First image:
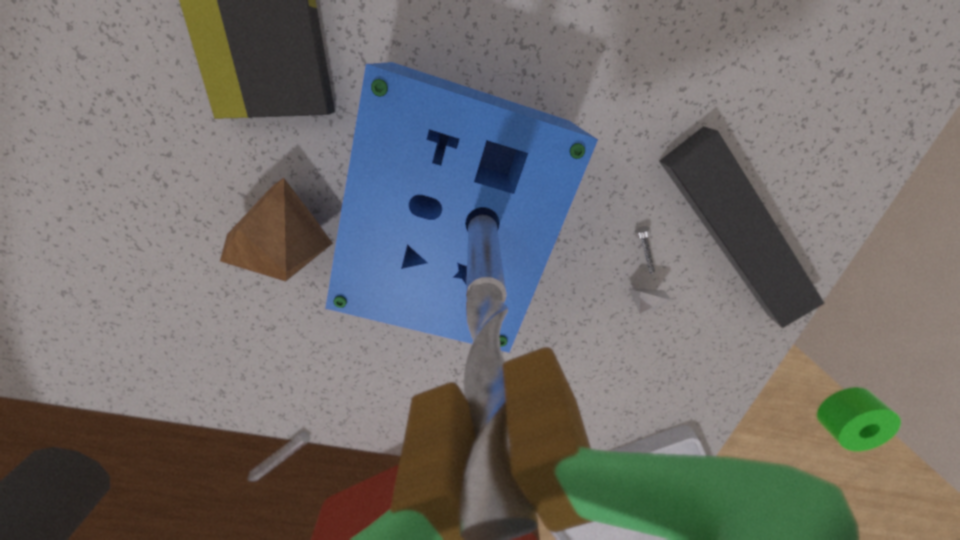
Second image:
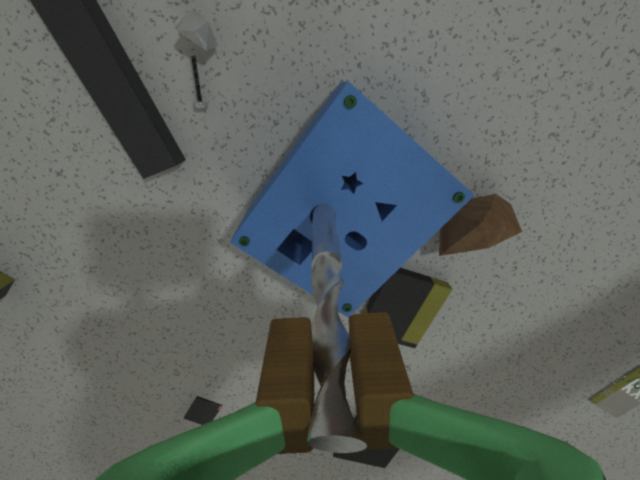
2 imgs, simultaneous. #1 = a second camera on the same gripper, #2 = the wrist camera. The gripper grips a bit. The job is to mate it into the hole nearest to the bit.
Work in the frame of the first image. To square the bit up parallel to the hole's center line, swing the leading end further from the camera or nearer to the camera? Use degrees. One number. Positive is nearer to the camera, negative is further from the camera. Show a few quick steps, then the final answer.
If it were straight, the bit would be seen about 21° from end-on
It's seen about 21° from end-on
Its tail end leans 21 - 21 = 0°
So: 0

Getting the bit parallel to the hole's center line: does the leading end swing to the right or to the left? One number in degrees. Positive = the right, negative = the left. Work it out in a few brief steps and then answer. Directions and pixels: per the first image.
Leading end at [482, 228]
50 mm back along its center line: [486, 296]
If it were straight, that would be at [486, 296]
The difference has a component of 0.0 px to the right
At about 3.76 px/mm, that's 0.0 / 3.76 = 0.0 mm
Its tail end leans asin(0.0 / 50) = 0° that way
So: 0

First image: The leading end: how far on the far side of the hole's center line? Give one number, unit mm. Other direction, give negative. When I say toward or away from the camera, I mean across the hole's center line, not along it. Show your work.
The first image: leading end at [482, 228], hole at [482, 223]
The second image: leading end at [323, 213], hole at [322, 216]
Let g be the gap along the axis, d the offset away from the first image's camera, and s the offset to the right in the first image
s ≈ 0.0 mm
In the first image it looks 1.6 mm out along the axis: 0.35 g + 0.94 d = 1.6
In the second image it looks -1.4 mm out along the axis: 0.37 g - 0.87 d - 0.33 s = -1.4
Solving: g = 0.1 mm, d = 1.7 mm
So: 1.7
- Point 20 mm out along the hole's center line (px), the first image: [483, 245]
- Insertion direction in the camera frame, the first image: [-0.01, -0.45, 0.89]
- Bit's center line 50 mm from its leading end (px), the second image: [326, 265]
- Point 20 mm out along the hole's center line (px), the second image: [323, 233]
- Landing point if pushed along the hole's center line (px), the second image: [323, 213]
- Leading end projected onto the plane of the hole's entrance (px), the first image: [482, 227]
